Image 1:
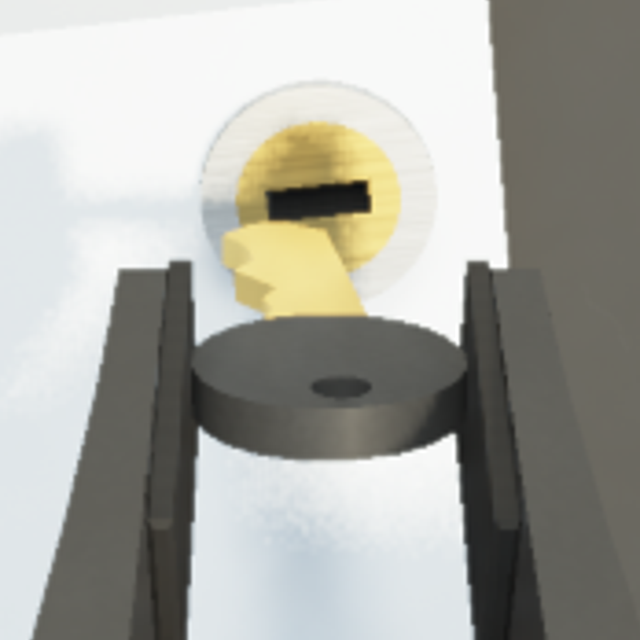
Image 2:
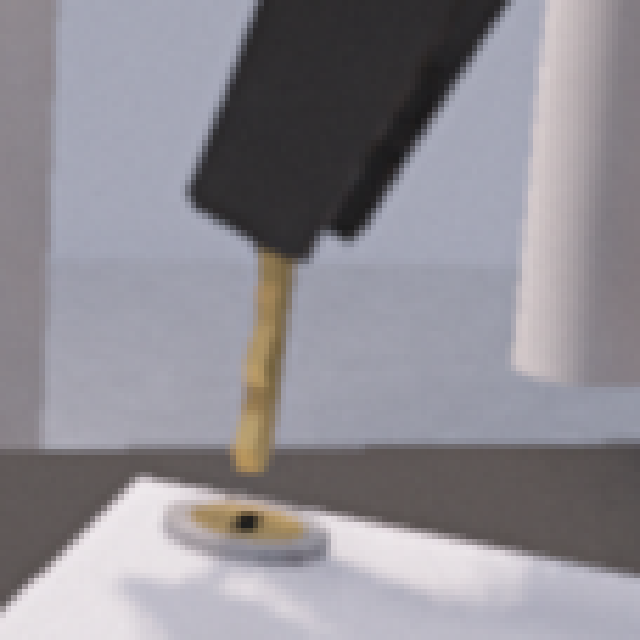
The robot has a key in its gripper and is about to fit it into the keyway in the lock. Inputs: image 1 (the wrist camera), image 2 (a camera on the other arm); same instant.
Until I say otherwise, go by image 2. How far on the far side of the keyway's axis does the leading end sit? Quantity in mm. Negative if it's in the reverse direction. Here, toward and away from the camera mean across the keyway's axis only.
-4.3

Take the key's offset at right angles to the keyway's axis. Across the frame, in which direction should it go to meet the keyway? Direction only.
right

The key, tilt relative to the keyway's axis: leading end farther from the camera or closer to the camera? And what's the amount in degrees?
8° closer

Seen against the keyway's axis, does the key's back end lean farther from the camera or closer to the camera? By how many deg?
8° farther

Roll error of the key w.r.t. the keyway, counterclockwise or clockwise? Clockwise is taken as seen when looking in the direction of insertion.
clockwise
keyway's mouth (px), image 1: (318, 201)
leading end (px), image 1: (269, 237)
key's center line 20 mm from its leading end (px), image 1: (299, 312)
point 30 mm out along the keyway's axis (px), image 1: (322, 333)
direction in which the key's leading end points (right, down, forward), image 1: [-0.13, -0.31, 0.94]
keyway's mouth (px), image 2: (247, 522)
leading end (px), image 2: (250, 469)
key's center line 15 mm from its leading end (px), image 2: (265, 347)
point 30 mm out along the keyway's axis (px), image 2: (283, 287)
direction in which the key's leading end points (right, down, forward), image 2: [-0.12, 0.99, 0.07]
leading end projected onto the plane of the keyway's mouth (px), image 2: (241, 531)
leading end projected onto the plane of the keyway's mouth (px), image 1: (270, 207)
